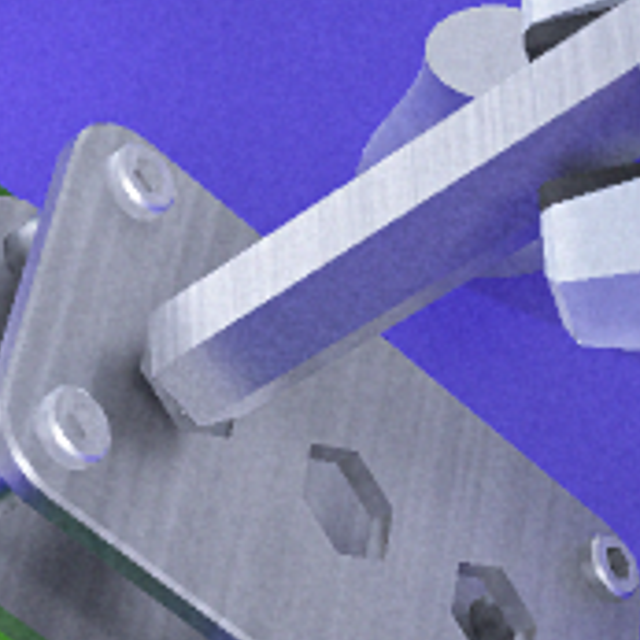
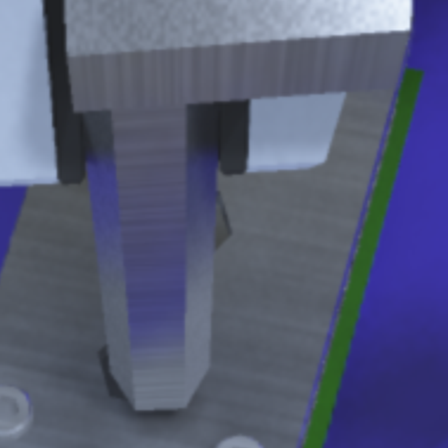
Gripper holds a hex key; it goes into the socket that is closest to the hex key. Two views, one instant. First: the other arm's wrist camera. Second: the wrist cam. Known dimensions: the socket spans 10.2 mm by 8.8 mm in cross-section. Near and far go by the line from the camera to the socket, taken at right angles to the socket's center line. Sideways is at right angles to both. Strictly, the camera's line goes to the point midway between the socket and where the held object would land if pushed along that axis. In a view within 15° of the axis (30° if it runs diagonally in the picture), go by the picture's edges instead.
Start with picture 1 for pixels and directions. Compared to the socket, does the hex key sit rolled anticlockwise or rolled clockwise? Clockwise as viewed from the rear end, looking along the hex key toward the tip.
anticlockwise
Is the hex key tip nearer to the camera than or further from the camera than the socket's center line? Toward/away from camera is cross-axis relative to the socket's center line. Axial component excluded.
nearer
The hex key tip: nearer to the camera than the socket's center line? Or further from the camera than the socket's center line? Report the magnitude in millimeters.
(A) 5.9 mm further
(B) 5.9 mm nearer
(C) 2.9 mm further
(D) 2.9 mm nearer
D
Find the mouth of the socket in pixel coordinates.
(191,377)
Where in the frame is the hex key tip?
(190,369)
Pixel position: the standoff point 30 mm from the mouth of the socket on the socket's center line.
(509,179)
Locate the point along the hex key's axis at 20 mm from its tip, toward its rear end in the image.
(398,238)
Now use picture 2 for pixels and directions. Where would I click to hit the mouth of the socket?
(144,362)
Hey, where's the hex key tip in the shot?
(159,372)
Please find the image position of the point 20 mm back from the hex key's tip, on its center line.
(155,255)
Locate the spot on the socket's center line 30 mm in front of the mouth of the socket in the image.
(133,173)
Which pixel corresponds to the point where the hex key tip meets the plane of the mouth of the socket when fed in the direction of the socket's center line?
(160,384)
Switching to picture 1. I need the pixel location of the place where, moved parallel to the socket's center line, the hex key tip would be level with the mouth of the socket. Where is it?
(166,384)
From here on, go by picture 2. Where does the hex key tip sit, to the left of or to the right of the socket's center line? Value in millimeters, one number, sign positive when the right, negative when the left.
+1.5
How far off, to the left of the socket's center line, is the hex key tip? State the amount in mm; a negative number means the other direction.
-1.5
